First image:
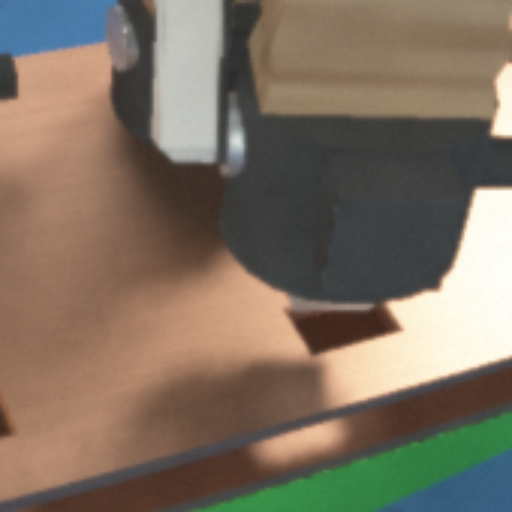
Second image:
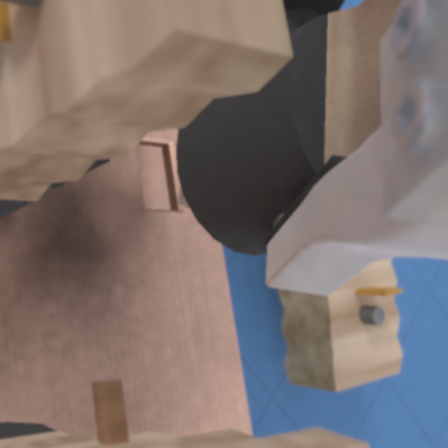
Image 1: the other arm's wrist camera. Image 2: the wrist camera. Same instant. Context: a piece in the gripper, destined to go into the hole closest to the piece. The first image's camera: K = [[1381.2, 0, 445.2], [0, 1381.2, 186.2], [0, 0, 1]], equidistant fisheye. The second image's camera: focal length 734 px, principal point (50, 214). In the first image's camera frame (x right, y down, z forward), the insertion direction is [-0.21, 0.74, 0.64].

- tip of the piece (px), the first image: (328, 294)
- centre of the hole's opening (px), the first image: (343, 319)
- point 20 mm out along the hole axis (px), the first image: (366, 224)
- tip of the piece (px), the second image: (193, 185)
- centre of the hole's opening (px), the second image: (159, 174)
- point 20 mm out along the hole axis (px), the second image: (230, 143)
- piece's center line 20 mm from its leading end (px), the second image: (269, 152)
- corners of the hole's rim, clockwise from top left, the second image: (137, 138), (170, 142), (180, 209), (147, 208)
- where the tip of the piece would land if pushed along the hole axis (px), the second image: (166, 195)
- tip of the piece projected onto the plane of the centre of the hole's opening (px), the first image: (320, 331)

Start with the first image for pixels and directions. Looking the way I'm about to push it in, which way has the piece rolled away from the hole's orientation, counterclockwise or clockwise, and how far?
Clockwise, 18°.

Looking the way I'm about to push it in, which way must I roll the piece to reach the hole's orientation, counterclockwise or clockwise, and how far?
Counterclockwise, 18°.

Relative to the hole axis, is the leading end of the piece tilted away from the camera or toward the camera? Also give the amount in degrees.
toward, 2°

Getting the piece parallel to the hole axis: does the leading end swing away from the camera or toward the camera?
away

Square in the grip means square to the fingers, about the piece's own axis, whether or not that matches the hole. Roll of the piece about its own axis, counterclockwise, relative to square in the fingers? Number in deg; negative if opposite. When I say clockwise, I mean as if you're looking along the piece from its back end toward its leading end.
0

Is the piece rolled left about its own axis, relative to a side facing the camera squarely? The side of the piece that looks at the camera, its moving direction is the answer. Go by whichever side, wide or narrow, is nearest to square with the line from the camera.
no

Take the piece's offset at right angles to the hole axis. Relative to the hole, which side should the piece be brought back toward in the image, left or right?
Right

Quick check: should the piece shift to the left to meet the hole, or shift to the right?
It should shift to the right.

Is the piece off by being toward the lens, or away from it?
Toward the lens, 4 mm.

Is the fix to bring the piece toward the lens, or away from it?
Away from the lens, 4 mm.

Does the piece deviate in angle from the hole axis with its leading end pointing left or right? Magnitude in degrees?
right, 1°

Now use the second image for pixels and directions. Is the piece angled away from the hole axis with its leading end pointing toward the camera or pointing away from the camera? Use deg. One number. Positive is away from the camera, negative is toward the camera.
2

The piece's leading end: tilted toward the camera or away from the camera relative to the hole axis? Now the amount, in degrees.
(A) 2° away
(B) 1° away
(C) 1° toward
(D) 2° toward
A
